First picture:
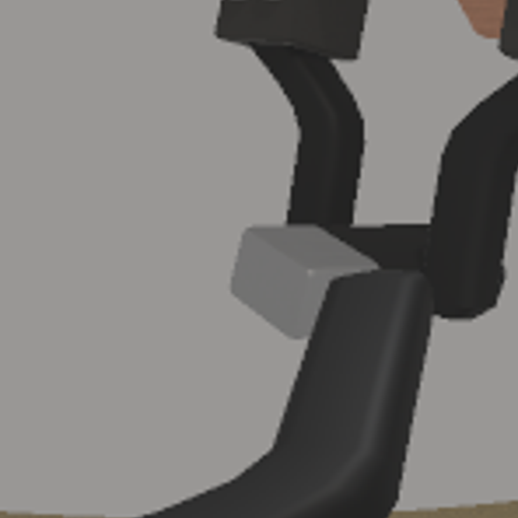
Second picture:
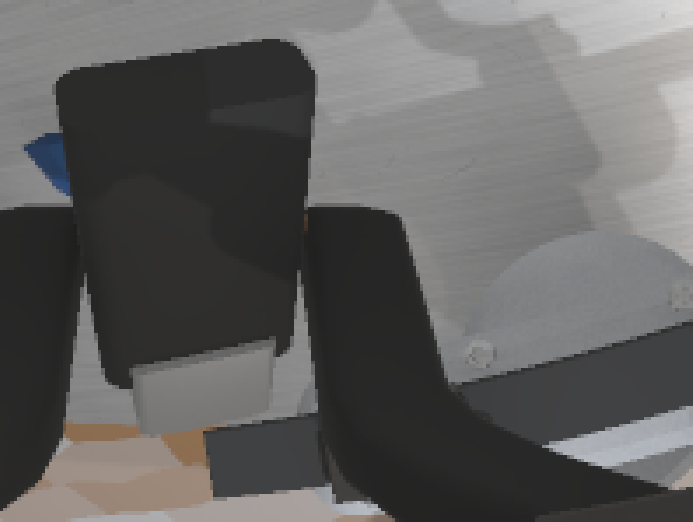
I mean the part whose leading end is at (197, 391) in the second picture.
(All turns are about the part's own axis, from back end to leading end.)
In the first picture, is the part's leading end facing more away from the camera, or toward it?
Toward
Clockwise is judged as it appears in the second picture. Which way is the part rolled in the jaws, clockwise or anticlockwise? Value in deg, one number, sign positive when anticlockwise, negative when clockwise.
14
